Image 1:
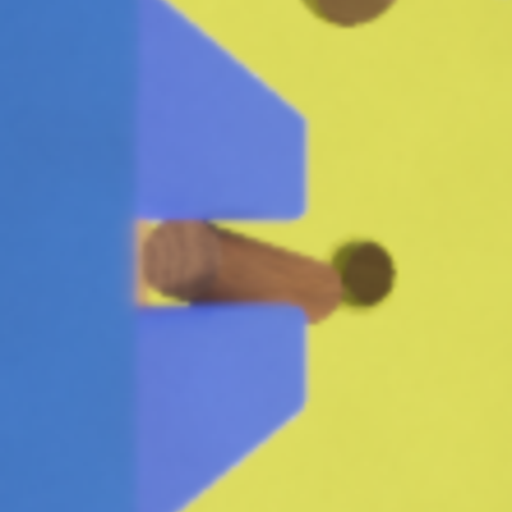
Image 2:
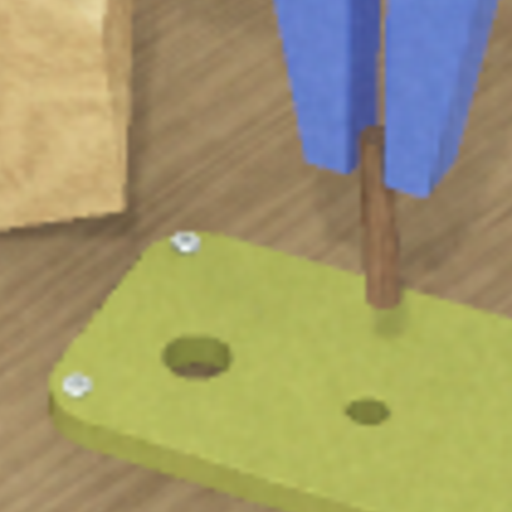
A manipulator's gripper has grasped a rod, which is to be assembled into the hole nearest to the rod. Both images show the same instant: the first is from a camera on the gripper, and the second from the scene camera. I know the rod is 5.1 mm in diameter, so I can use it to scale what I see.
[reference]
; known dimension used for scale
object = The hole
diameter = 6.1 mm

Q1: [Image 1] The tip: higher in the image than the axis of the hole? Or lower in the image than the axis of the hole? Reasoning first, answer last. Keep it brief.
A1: Tip at (310, 291), hole at (360, 273)
Gap along the axis ≈ 19.4 mm
Pushed straight in, it lands at (382, 287)
Its miss has a component of 14.6 px toward the bottom of the picture
Scale that way ≈ 11.55 px/mm
Offset = 14.6 / 11.55 = 1.3 mm
Answer: Lower
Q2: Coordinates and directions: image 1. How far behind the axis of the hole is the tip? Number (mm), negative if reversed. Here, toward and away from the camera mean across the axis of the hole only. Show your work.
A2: Image 1: tip at (310, 291), hole at (360, 273)
Image 2: tip at (384, 299), hole at (367, 408)
Let g be the gap along the axis, d the offset away from image 1's camera, and s the offset downward in image 1
s ≈ 1.3 mm
In image 1 it looks 3.7 mm out along the axis: 0.29 g + 0.96 d - 0.01 s = 3.7
In image 2 it looks 15.7 mm out along the axis: 0.76 g - 0.6 d - 0.24 s = 15.7
Solving: g = 19.5 mm, d = -2.0 mm
Answer: -2.0
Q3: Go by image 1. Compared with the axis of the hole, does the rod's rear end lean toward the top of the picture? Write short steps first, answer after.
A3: Tip at (310, 291)
20 mm back along its center line: (223, 269)
If it were straight, that would be at (209, 295)
The difference has a component of 26.0 px toward the top of the picture
At about 15.61 px/mm, that's 26.0 / 15.61 = 1.7 mm
Its rear end leans asin(1.7 / 20) = 5° that way, so its tip points toward the bottom of the picture
Answer: Yes
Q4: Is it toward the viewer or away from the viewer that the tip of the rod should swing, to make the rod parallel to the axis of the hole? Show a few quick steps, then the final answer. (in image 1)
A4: If it were straight, the rod would be seen about 19° from end-on
It's seen about 16° from end-on
Its rear end leans 19 - 16 = 3° toward the viewer, so its tip points away from the viewer
Answer: Toward
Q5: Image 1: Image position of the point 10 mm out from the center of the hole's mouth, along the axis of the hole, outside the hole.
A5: (323, 274)
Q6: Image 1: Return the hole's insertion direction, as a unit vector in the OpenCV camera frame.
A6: [0.38, 0.01, 0.93]
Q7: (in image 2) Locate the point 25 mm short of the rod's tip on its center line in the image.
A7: (376, 152)
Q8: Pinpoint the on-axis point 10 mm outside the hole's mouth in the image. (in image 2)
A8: (368, 355)
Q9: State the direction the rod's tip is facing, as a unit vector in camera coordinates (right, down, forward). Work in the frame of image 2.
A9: [0.13, 0.88, 0.47]
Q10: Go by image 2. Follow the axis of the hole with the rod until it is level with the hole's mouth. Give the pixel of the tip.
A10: (381, 403)
